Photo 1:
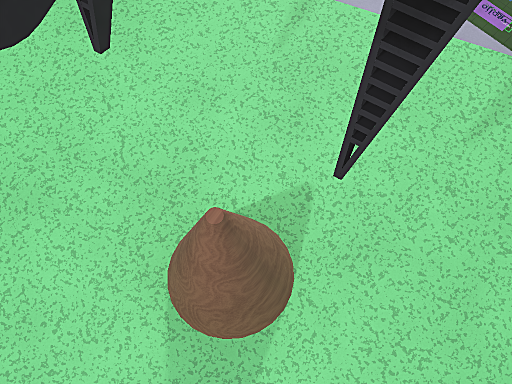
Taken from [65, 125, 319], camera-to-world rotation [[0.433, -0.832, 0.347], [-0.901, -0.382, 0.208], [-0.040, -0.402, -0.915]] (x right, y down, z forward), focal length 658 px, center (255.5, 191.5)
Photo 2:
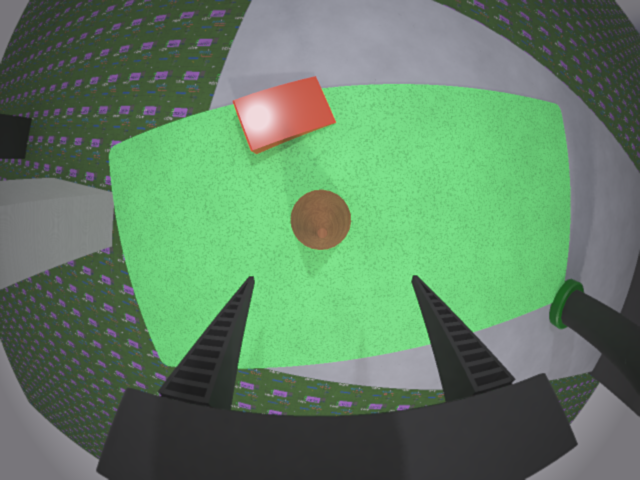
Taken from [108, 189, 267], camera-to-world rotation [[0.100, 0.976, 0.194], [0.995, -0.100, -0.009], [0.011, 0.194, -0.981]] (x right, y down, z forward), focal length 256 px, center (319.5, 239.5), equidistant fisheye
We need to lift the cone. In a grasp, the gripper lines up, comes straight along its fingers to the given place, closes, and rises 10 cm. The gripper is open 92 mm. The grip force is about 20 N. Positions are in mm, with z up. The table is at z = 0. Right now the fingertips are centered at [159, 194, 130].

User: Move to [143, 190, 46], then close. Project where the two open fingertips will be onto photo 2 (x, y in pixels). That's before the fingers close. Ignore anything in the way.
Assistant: [269, 229] and [374, 230]

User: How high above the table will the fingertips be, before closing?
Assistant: 46 mm

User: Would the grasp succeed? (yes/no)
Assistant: yes

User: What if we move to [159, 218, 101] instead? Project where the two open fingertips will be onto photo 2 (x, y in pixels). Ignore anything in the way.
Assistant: [299, 261] and [428, 260]

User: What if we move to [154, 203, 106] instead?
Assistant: [274, 258] and [411, 257]

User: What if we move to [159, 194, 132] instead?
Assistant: [253, 280] and [412, 279]

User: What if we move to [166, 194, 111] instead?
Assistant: [263, 279] and [401, 278]

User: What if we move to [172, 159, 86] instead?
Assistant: [229, 279] and [347, 280]

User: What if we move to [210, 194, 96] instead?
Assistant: [277, 326] and [395, 324]

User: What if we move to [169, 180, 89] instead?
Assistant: [251, 274] and [375, 274]

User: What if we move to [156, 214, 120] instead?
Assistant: [289, 266] and [434, 264]
